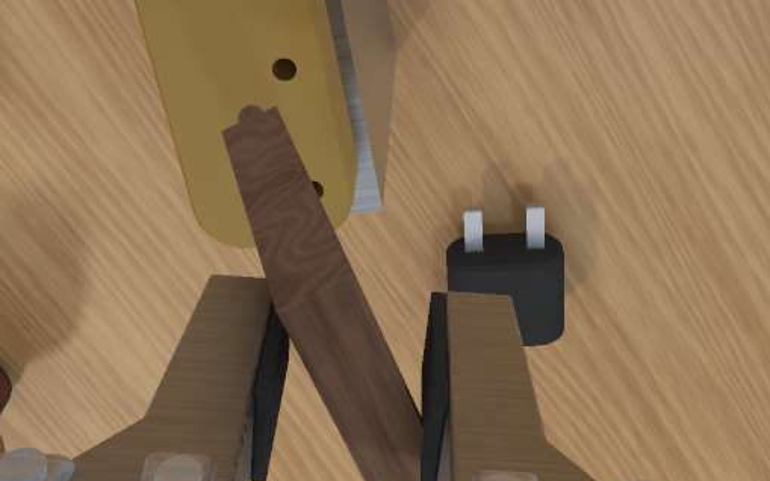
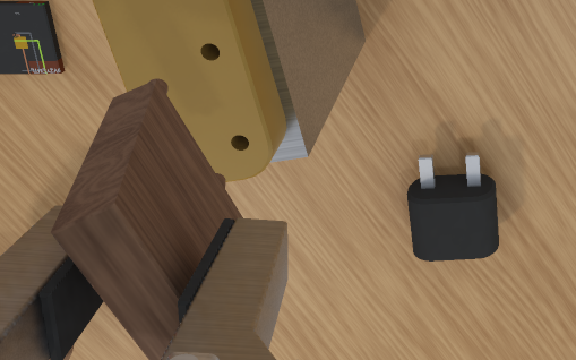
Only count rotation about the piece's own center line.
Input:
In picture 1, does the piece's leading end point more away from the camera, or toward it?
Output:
Away
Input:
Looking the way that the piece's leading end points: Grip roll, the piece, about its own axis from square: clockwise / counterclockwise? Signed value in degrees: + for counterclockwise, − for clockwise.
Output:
26
